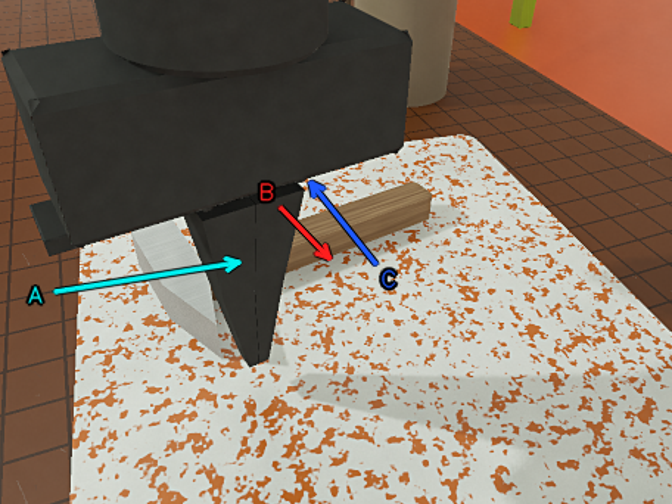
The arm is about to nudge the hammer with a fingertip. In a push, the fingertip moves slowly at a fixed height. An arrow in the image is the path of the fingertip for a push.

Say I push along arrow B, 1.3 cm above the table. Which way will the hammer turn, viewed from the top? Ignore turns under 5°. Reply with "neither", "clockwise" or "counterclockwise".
clockwise
